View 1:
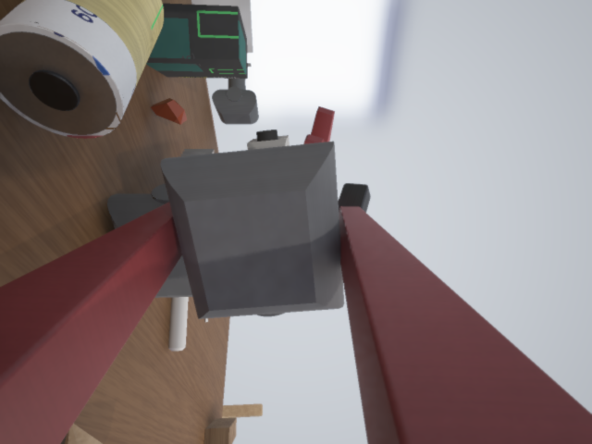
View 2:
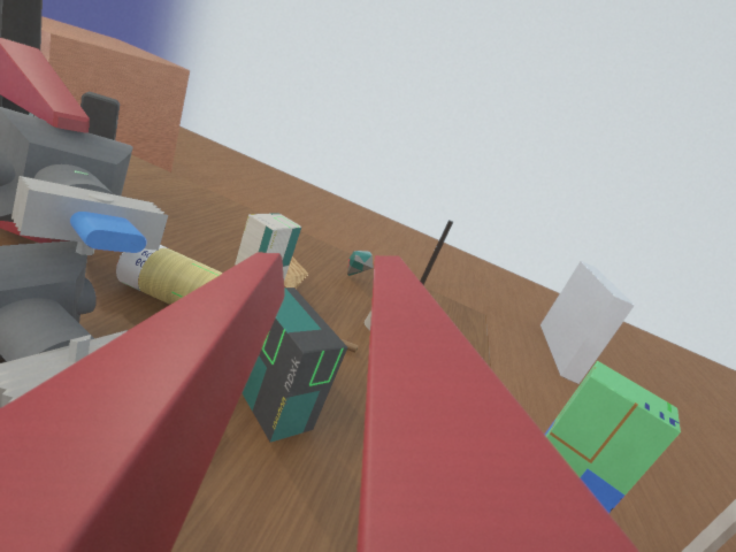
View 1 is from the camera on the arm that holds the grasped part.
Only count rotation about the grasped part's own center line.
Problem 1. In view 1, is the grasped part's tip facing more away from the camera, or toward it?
away

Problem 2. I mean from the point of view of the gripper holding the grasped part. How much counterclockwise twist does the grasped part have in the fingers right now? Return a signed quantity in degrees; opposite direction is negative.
7

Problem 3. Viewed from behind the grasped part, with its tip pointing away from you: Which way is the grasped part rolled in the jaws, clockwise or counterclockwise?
counterclockwise

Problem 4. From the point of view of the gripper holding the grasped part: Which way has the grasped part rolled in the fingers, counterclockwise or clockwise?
counterclockwise
